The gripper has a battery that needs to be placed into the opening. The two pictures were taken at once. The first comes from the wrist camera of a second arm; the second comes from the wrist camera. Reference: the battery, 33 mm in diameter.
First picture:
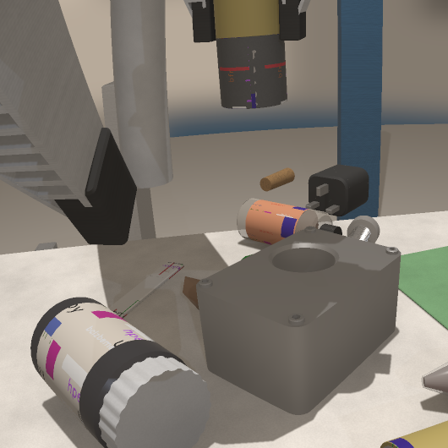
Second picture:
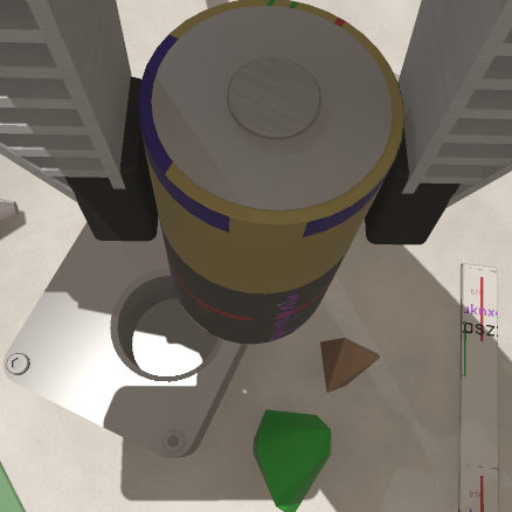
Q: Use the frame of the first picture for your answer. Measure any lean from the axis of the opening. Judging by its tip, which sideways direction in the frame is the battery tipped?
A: Right
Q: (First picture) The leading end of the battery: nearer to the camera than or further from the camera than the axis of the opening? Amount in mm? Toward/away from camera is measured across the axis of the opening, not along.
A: 9.3 mm further
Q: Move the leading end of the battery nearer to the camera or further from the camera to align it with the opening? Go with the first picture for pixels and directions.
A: nearer
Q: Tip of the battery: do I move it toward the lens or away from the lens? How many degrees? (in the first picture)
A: Toward the lens, 3°
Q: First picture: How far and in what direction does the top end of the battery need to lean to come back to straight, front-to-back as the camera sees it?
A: 3° away from the camera
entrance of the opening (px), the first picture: (303, 256)
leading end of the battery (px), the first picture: (254, 103)
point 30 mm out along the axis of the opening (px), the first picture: (302, 202)
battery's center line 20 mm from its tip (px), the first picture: (251, 63)
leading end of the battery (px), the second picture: (250, 267)
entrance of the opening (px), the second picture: (168, 323)
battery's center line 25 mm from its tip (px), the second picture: (257, 219)
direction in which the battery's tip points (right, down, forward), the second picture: [-0.09, 0.38, 0.92]
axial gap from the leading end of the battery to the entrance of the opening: 80.4 mm
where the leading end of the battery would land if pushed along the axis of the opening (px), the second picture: (243, 333)
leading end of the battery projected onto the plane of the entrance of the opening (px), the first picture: (261, 251)
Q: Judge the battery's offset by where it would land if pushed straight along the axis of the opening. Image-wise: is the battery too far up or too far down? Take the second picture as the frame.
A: Too far down
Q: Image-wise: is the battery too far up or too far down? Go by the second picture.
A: Too far down
